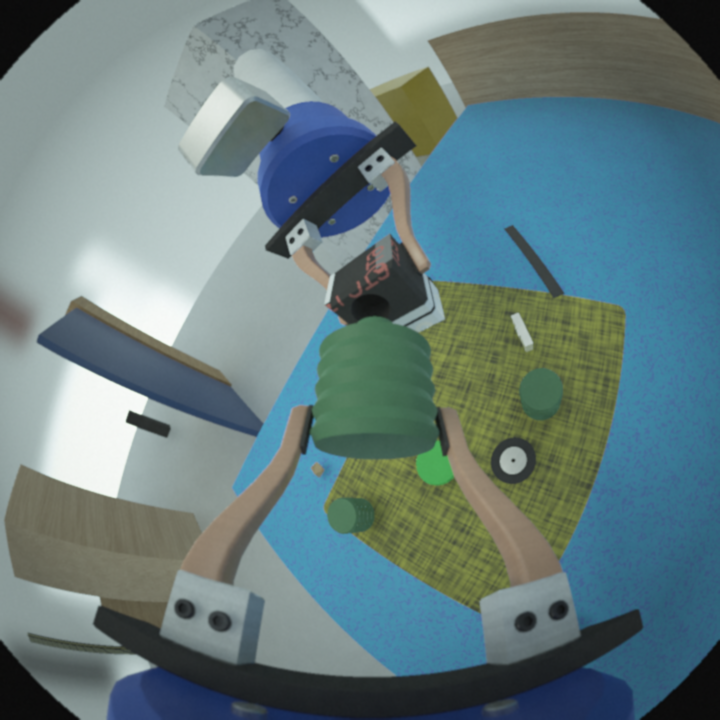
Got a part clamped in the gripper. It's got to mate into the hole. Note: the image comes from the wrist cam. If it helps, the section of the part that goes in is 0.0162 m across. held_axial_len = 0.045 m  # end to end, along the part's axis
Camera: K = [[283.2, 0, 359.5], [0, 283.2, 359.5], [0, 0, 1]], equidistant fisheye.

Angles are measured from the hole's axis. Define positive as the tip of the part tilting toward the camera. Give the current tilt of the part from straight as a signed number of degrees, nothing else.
8
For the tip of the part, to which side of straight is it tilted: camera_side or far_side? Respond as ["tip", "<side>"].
["tip", "camera_side"]
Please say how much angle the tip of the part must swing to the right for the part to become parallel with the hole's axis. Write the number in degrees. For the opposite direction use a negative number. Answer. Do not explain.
1
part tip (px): (374,329)
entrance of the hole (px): (370,309)
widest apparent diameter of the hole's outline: 40 px
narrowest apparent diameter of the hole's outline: 30 px
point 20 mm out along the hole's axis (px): (369,346)
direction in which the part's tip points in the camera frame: [0.03, -0.86, 0.51]
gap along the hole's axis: 11.3 mm
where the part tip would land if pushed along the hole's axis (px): (375,309)
